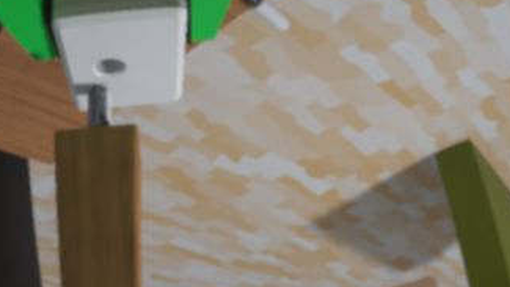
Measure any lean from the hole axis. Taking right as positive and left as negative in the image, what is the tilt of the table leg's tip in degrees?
2°

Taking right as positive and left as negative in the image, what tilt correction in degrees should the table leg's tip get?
-2°

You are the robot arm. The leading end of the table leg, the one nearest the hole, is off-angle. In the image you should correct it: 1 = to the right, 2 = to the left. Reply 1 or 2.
2

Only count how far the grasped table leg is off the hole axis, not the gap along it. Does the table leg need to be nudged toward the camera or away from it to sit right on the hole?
Toward it

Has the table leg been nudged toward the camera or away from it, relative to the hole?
Away from it

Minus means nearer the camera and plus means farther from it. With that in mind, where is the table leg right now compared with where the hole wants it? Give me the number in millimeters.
+10 mm

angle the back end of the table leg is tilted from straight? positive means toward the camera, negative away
+4°

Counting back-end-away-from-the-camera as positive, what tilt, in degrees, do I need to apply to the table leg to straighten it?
4 degrees

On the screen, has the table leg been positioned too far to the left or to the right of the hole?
It has been positioned too far to the left.

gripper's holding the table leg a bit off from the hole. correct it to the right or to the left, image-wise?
to the right

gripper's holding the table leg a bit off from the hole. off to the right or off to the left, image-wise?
to the left
